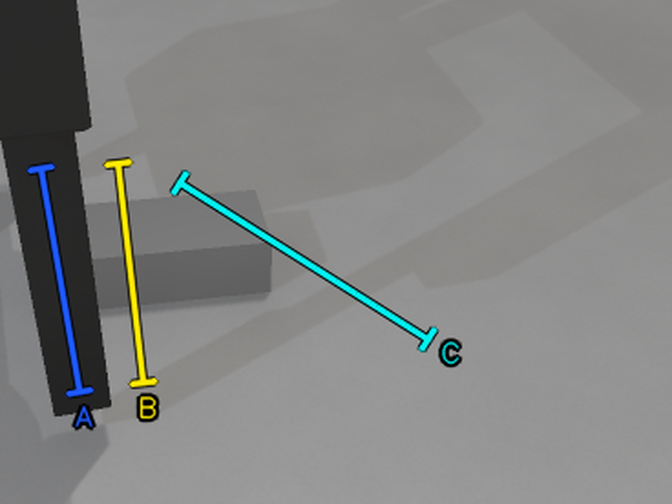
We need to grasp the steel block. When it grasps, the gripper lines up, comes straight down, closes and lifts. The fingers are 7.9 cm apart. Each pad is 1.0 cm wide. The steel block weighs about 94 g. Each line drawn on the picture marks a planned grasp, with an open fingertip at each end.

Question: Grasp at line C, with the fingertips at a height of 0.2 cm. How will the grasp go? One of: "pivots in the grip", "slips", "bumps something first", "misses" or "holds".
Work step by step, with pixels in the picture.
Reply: Open fingertips: (180, 182) and (428, 339)
Way in: clear.
The fingers overlap it by 1.1 cm from their tips.
They meet a corner or a slope.
That's too steep for friction to hold.
Answer: slips
